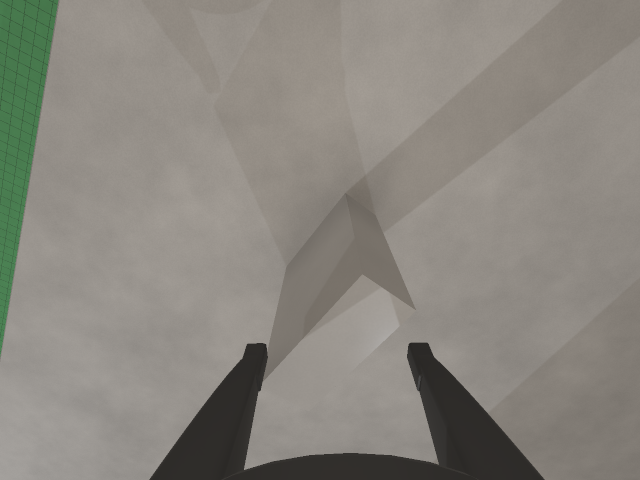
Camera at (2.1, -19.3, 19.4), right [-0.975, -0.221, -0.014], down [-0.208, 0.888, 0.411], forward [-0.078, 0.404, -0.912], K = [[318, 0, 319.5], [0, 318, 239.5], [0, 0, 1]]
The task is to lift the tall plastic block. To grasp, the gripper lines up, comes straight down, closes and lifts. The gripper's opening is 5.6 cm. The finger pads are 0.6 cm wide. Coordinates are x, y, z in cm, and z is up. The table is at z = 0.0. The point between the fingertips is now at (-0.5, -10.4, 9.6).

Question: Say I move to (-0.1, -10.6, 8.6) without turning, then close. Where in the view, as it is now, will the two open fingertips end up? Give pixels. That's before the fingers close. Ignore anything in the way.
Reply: (262, 327) and (394, 326)

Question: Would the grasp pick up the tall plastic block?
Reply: Yes.

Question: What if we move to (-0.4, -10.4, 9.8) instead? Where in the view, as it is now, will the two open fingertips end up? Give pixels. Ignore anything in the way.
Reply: (265, 354) and (407, 353)
